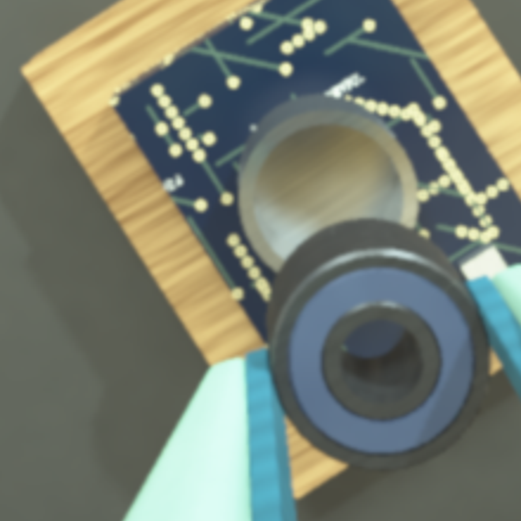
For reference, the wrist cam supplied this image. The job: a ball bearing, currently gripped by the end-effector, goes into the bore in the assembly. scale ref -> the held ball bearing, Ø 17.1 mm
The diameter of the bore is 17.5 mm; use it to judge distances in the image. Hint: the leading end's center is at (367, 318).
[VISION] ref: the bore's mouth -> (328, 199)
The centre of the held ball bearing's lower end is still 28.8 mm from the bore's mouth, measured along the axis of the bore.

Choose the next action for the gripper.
It's lined up and straight, so guide it straight in.

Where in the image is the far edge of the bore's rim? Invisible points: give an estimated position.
(351, 270)

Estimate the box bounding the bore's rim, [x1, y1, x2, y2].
[254, 124, 403, 274]

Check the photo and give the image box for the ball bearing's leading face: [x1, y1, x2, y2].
[267, 218, 468, 419]

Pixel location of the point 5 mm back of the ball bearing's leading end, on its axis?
(377, 349)

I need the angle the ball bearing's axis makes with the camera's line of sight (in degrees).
27

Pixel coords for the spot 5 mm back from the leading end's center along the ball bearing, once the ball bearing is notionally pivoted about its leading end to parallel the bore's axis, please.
(377, 349)

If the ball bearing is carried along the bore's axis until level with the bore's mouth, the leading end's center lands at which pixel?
(328, 199)
